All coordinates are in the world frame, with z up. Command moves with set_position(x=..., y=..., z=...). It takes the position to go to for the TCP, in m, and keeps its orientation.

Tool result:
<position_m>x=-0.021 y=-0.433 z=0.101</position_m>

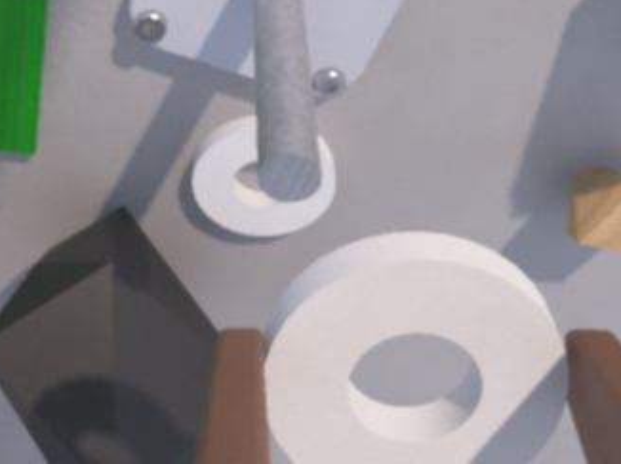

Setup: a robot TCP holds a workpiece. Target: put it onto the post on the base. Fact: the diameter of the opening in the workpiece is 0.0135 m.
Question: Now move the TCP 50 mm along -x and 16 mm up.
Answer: set_position(x=-0.071, y=-0.433, z=0.117)
